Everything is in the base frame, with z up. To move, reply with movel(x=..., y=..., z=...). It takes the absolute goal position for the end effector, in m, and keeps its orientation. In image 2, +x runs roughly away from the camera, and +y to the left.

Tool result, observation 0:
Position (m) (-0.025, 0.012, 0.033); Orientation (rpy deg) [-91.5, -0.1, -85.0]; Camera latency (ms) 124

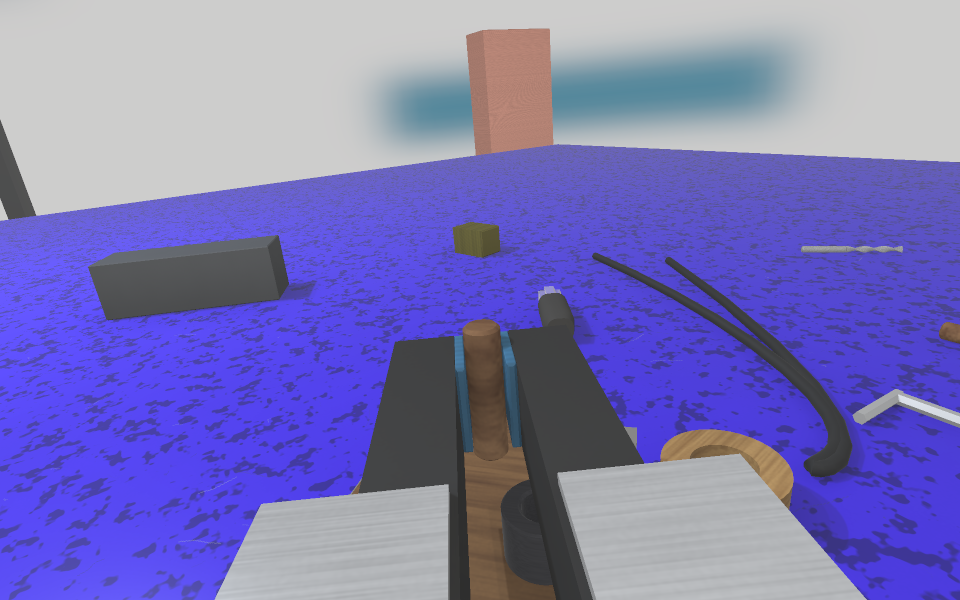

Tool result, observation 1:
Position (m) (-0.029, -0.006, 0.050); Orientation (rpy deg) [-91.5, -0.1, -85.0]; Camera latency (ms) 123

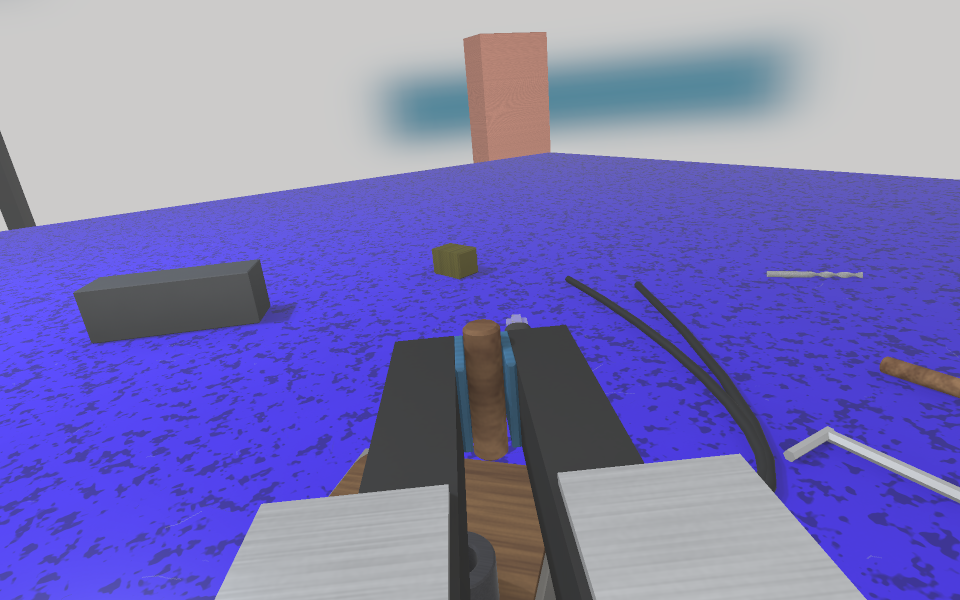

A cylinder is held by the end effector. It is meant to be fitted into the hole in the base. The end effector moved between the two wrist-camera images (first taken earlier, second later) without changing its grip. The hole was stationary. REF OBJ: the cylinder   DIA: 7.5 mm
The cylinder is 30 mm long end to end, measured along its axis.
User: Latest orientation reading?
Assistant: [-91.5, -0.1, -85.0]
